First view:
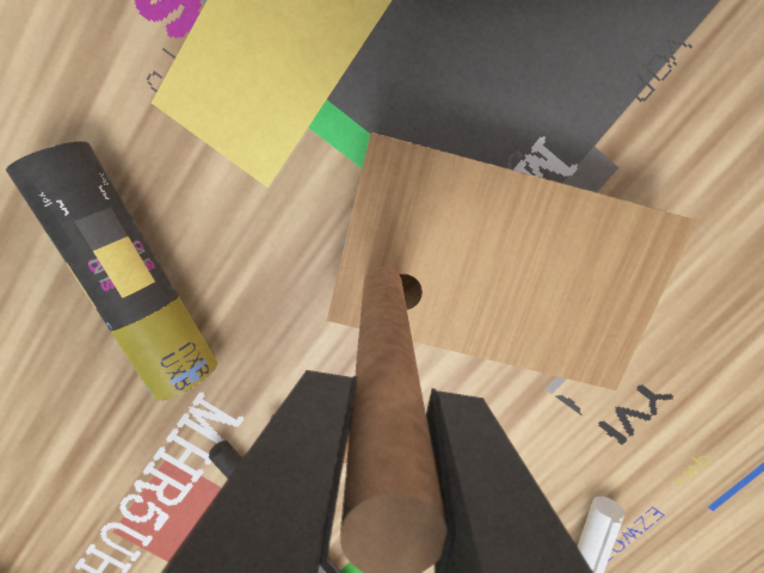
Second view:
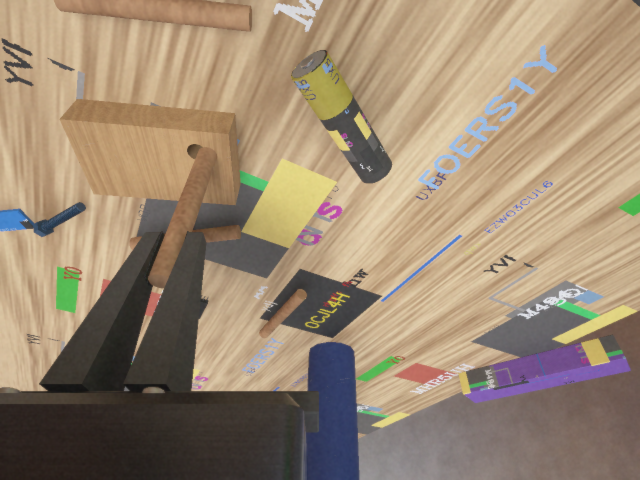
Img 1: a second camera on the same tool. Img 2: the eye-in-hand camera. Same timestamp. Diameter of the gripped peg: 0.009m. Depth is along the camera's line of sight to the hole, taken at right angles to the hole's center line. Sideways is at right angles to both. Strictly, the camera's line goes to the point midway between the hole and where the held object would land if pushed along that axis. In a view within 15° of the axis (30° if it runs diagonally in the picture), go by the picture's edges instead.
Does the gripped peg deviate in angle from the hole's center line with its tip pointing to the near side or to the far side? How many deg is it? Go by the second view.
near side, 2 degrees
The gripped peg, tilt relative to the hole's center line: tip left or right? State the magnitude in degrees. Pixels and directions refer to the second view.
right, 1 degree
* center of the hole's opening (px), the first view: (402, 292)
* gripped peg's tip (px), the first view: (382, 284)
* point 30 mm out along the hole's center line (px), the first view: (406, 348)
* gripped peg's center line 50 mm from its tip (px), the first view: (387, 395)
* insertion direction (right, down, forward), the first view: [0.02, -0.32, 0.95]
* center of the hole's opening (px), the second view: (196, 152)
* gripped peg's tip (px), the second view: (207, 154)
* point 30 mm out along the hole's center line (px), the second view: (180, 194)
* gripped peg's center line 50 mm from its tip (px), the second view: (178, 233)
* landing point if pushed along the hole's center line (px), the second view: (207, 154)
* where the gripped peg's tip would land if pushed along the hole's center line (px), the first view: (382, 284)
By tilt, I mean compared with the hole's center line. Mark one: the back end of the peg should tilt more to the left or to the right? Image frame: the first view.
left
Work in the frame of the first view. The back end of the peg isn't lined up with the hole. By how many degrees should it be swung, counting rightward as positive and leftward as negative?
-2°
